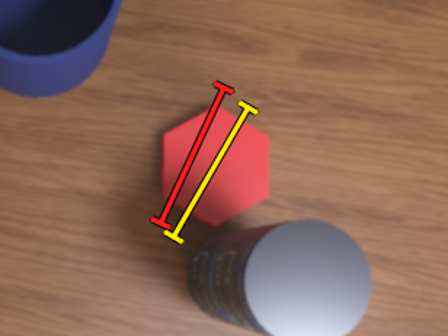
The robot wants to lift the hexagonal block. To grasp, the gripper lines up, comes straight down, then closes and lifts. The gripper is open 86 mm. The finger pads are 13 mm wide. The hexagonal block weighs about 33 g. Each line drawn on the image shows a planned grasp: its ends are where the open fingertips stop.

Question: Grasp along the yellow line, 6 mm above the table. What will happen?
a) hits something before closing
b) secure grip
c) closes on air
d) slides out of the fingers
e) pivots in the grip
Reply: b
